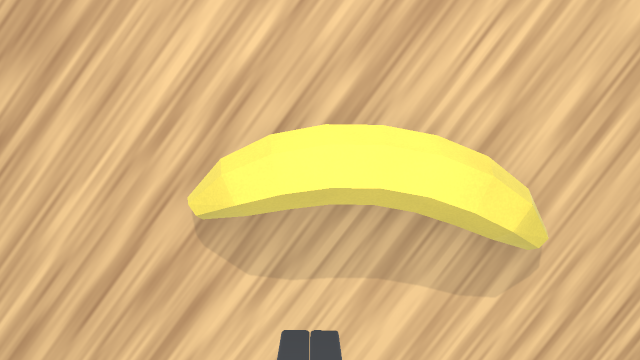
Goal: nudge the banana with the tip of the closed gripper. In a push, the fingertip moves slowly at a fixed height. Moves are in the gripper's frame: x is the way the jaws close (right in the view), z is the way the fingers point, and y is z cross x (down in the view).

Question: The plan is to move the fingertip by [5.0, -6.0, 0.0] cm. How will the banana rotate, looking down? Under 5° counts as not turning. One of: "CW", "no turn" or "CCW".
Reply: CCW
